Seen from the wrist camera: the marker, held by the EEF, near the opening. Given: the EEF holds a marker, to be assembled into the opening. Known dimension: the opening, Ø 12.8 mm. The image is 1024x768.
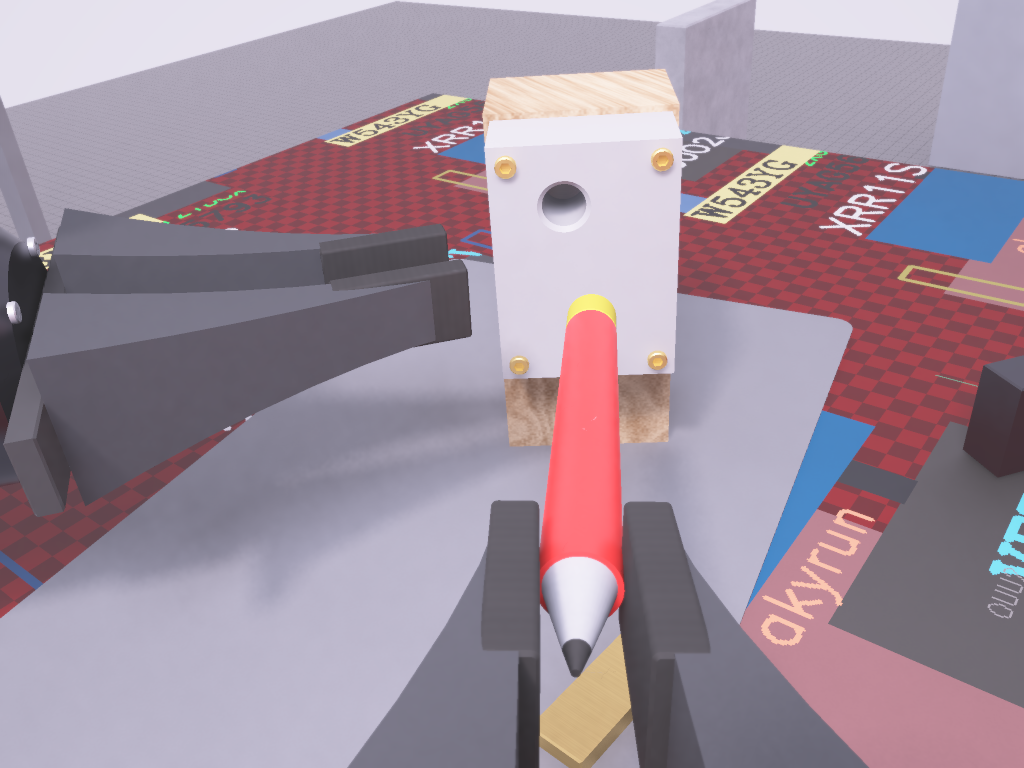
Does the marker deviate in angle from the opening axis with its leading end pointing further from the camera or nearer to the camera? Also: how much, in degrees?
9 degrees further
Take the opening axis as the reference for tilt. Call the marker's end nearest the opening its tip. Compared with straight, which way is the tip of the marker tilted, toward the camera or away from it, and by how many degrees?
Away from the camera, 9°
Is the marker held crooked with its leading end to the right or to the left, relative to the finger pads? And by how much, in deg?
4 degrees right
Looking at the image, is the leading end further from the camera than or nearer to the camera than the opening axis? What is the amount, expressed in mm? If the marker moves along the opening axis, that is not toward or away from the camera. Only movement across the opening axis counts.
10.8 mm further
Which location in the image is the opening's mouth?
(564, 207)
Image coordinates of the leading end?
(591, 316)
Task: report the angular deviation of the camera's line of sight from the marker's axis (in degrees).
19
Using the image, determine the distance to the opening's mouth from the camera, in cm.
26.9 cm
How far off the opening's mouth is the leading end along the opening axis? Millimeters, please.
46.4 mm
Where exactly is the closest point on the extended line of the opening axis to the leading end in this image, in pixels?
(566, 278)
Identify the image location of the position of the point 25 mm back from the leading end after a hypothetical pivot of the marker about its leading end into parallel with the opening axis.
(595, 368)
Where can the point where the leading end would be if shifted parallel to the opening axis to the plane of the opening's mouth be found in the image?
(586, 240)
